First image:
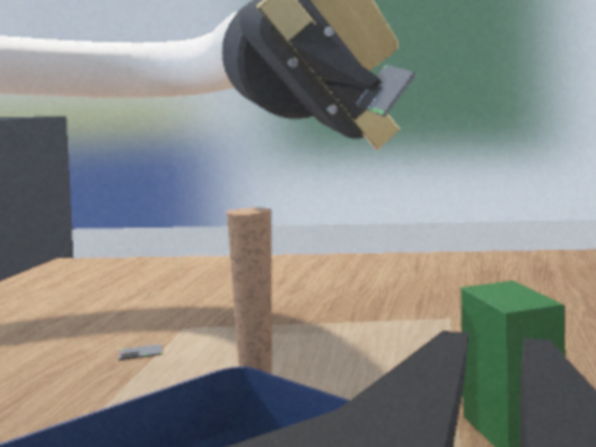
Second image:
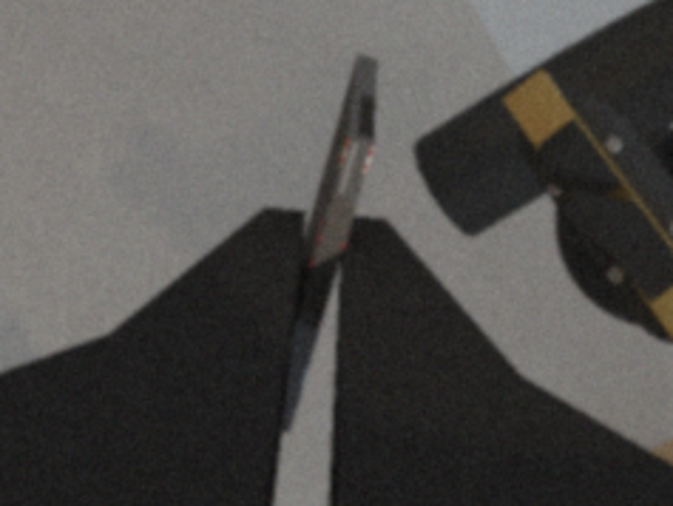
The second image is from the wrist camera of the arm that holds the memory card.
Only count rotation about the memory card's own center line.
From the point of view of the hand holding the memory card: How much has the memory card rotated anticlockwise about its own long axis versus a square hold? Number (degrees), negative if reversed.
-11
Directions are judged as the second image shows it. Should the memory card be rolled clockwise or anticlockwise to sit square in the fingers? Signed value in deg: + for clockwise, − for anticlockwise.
-11
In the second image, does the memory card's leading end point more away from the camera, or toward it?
Away
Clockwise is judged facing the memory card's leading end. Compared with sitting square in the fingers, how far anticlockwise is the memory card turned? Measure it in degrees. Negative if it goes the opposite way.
11
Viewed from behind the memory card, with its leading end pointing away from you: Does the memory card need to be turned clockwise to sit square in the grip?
No
